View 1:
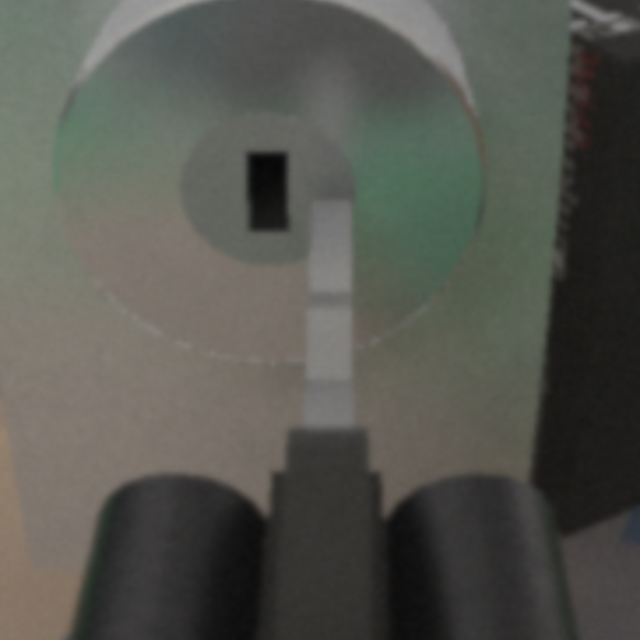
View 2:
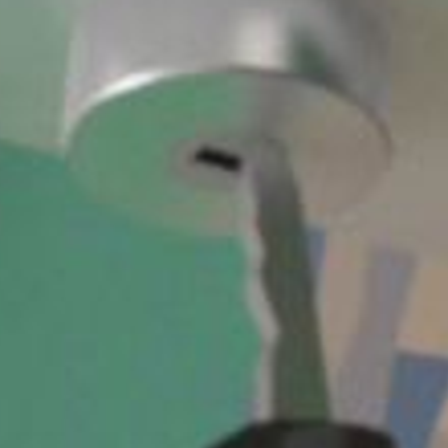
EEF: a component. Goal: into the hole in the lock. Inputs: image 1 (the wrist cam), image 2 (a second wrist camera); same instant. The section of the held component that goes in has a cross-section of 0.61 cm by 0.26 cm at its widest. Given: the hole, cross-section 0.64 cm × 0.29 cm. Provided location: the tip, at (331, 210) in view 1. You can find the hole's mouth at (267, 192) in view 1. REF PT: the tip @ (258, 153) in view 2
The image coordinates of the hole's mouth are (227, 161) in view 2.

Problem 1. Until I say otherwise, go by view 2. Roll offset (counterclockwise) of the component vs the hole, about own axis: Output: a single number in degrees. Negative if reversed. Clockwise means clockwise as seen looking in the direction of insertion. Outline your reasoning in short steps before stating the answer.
Across its tip, its midline runs from (249, 152) to (267, 155)
Matched to the hole, that would run from (249, 152) to (267, 155)
So it's rolled about 0°
Answer: 0
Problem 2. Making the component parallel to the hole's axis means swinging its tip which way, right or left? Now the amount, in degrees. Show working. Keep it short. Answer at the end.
Tip at (258, 153)
20 mm back along its center line: (285, 369)
If it were straight, that would be at (255, 364)
The difference has a component of 30.8 px right
At about 12.19 px/mm, that's 30.8 / 12.19 = 2.5 mm
Its back end leans asin(2.5 / 20) = 7° that way, so its tip points left
Answer: Right, 7°
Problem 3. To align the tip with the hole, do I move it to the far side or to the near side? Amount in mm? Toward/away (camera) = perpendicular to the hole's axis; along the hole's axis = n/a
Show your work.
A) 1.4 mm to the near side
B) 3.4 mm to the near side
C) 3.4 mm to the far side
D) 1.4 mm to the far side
View 2: tip at (258, 153), hole at (227, 161)
View 1: tip at (331, 210), hole at (267, 192)
Let g be the gap along the axis, d the offset away from view 2's camera, and s the offset to the right in view 2
s ≈ 2.8 mm
In view 2 it looks -0.7 mm out along the axis: 0.86 g + 0.5 d - 0.01 s = -0.7
In view 1 it looks 4.4 mm across the axis (right is positive): -0.83 d + 0.56 s = 4.4
Solving: g = 1.2 mm, d = -3.4 mm
Answer: C
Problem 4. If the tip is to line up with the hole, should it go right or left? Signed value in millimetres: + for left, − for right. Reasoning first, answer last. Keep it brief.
Tip at (258, 153), hole at (227, 161)
Gap along the axis ≈ 1.2 mm
Pushed straight in, it lands at (258, 142)
Its miss has a component of 30.9 px right
Scale that way ≈ 11.15 px/mm
Offset = 30.9 / 11.15 = 2.8 mm
Answer: 2.8
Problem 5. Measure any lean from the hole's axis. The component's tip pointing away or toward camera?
toward
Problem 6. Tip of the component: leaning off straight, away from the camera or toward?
Toward
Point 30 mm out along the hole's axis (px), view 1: (237, 488)
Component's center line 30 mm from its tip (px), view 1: (325, 574)
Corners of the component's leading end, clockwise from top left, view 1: (312, 199), (350, 199), (350, 220), (312, 220)
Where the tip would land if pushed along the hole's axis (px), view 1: (331, 202)
